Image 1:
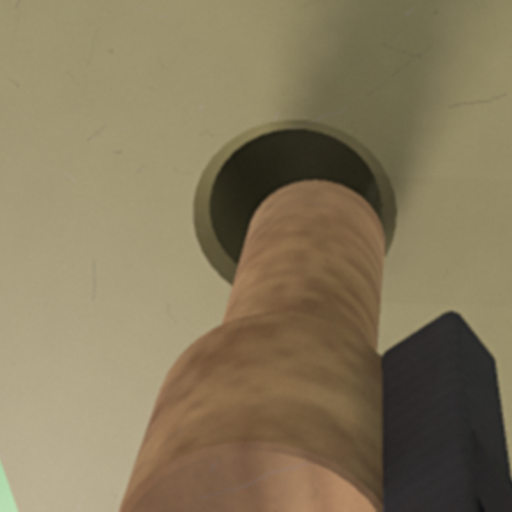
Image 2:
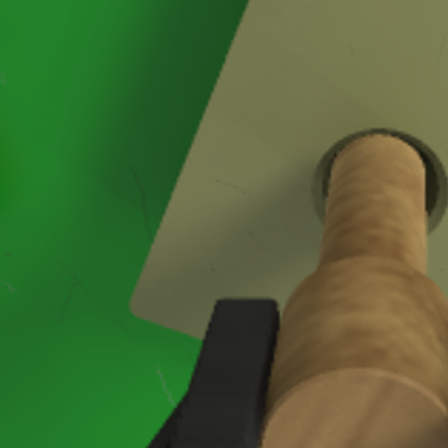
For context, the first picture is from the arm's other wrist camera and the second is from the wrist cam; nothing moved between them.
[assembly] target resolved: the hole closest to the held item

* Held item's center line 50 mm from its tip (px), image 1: [278, 453]
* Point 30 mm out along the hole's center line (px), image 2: [373, 279]
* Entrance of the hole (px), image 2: [380, 192]
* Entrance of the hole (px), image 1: [295, 214]
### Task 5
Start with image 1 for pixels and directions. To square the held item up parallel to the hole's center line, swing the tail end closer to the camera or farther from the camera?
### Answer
Farther
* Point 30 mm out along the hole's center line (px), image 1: [282, 337]
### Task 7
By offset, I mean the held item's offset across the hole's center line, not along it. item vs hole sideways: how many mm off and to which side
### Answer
3 mm, right
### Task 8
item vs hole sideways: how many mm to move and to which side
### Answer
3 mm, left
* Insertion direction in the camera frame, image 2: [-0.03, -0.31, 0.95]
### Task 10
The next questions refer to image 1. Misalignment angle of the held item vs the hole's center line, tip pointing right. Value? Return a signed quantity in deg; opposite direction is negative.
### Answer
2
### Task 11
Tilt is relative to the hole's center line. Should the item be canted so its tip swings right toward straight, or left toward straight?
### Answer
Left
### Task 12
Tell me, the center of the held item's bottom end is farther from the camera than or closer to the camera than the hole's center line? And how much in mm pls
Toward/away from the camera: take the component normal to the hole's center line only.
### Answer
Farther, 3 mm
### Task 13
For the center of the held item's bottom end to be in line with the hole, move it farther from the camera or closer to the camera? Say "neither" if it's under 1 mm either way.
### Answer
Closer
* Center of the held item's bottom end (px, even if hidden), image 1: [317, 240]
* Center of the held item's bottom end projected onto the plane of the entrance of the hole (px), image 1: [317, 238]
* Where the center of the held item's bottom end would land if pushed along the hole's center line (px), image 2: [378, 171]
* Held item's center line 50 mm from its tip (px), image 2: [366, 350]
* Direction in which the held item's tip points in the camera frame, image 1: [0.01, -0.27, 0.96]
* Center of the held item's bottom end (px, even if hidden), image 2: [378, 172]
